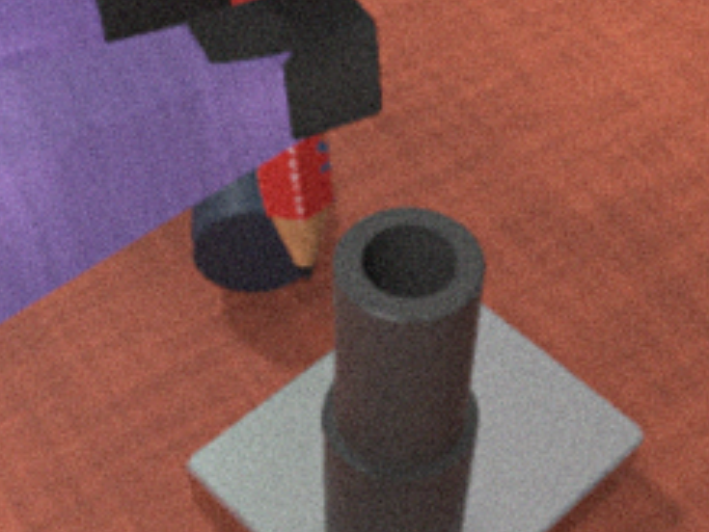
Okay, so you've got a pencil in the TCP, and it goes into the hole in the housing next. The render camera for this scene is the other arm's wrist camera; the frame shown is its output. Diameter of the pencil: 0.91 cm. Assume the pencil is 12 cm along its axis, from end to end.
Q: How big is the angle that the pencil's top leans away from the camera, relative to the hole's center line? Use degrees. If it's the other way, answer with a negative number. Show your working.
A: If it were straight, the pencil would be seen about 40° from end-on
It's seen about 44° from end-on
Its top leans 44 - 40 = 4° further from the camera, so its lower end points nearer to the camera
Answer: 4
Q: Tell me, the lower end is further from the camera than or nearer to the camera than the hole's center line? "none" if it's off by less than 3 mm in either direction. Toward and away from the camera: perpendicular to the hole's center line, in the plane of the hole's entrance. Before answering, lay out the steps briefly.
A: Lower end at [307, 278], hole at [409, 260]
Gap along the axis ≈ 4.7 mm
Pushed straight in, it lands at [308, 301]
Its miss has a component of 42.4 px nearer to the camera
Scale that way ≈ 5.98 px/mm
Offset = 42.4 / 5.98 = 7.1 mm
Answer: Nearer
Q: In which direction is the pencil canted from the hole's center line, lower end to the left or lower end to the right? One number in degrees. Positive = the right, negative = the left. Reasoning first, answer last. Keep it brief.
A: Lower end at [307, 278]
10 mm back along its center line: [300, 220]
If it were straight, that would be at [305, 223]
The difference has a component of 5.8 px to the left
At about 8.44 px/mm, that's 5.8 / 8.44 = 0.7 mm
Its top leans asin(0.7 / 10) = 4° that way, so its lower end points to the right
Answer: 4
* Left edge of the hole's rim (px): [360, 260]
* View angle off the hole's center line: 41°
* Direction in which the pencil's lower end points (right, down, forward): [0.08, 0.67, 0.73]
